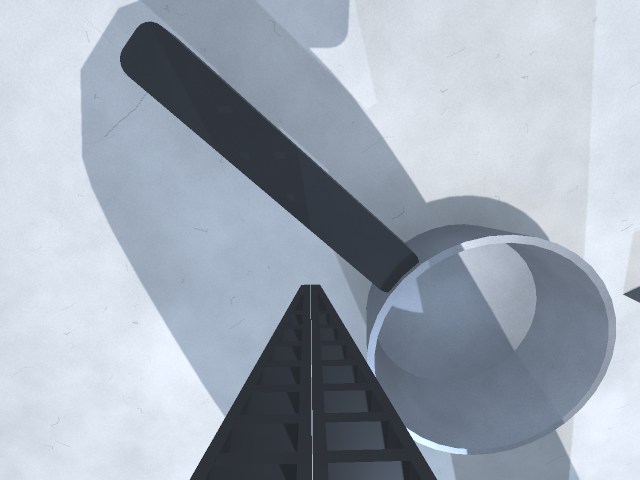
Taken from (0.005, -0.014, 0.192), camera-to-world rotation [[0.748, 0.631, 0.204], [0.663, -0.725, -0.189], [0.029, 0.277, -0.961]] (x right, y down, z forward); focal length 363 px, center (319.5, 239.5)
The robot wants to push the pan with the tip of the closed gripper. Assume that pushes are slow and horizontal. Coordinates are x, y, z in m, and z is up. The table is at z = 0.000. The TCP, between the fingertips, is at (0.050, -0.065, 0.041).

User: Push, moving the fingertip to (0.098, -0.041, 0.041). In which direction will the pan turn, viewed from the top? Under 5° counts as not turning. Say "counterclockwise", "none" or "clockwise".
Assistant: none
